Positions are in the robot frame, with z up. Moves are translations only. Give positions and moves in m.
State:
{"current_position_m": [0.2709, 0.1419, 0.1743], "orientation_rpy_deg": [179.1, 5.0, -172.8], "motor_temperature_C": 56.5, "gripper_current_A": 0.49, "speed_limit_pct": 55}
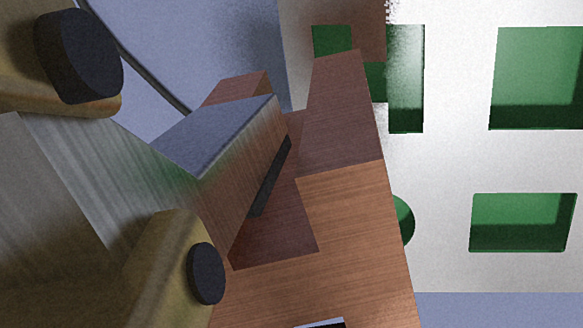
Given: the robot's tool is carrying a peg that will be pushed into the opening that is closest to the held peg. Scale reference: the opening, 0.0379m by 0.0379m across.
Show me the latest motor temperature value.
56.5 C
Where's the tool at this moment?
[0.2709, 0.1419, 0.1743]
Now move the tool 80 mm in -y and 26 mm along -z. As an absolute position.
[0.2709, 0.0619, 0.1483]
